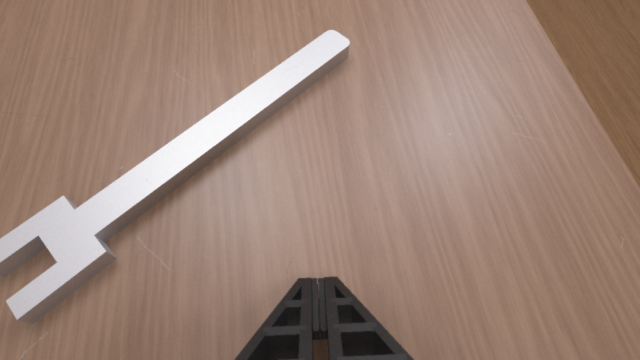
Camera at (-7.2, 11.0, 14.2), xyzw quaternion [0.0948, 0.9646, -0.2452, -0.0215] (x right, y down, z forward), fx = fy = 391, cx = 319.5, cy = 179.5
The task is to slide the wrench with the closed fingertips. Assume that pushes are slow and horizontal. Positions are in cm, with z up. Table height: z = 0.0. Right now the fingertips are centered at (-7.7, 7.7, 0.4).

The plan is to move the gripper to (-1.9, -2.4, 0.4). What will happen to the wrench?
It slides, and turns counterclockwise by about 25° (seen from above).
